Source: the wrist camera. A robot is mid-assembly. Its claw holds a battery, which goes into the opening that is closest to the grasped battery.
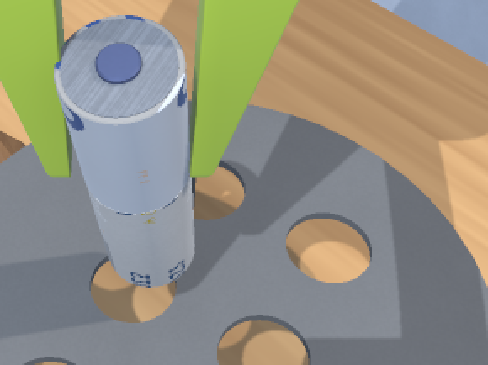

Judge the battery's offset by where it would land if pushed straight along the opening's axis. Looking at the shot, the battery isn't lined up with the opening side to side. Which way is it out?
Right

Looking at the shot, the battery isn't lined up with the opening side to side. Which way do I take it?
Left

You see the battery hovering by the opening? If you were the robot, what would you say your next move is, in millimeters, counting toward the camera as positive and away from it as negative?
-1.7 mm

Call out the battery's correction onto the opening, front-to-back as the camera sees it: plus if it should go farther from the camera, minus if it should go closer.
+1.7 mm

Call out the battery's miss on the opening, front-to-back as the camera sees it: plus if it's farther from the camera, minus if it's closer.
-1.7 mm

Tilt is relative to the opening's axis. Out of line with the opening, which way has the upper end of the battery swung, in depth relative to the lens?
Toward the lens

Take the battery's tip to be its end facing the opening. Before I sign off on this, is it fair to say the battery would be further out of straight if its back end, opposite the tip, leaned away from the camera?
No

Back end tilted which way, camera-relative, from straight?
Toward the camera.

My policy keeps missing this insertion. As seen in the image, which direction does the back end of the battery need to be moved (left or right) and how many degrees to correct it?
Right, 4 degrees
